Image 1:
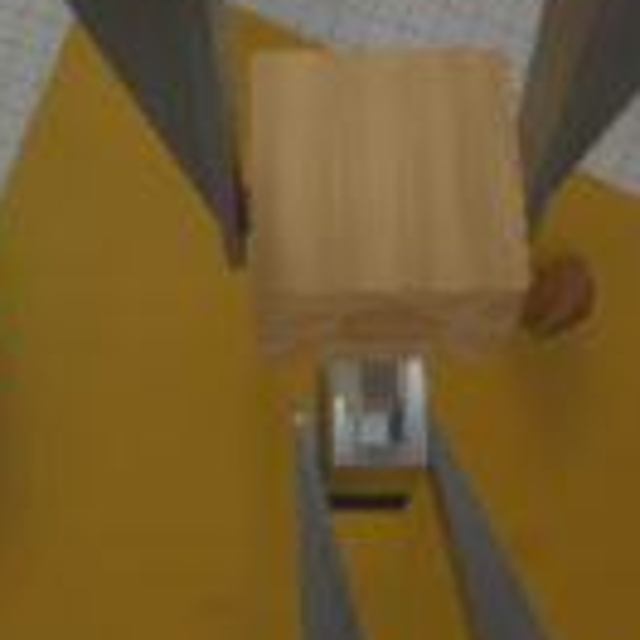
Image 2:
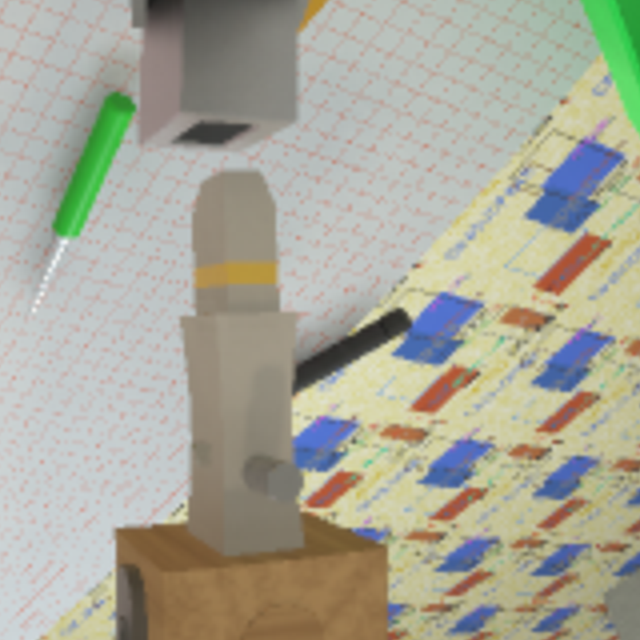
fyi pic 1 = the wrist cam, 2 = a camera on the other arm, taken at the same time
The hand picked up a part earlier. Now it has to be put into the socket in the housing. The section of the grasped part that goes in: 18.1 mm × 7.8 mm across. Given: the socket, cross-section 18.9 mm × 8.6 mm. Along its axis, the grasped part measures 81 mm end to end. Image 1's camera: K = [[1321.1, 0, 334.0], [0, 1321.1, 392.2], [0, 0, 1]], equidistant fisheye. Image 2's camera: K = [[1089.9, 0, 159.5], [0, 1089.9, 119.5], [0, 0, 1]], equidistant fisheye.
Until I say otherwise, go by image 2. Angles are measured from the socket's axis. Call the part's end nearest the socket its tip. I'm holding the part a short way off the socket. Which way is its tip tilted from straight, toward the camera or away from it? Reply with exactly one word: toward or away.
toward
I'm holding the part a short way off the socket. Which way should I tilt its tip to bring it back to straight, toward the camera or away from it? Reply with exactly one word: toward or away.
away
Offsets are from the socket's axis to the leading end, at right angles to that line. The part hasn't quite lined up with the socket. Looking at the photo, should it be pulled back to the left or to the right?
It should be pulled back to the left.
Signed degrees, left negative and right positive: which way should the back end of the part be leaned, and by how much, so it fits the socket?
-4°
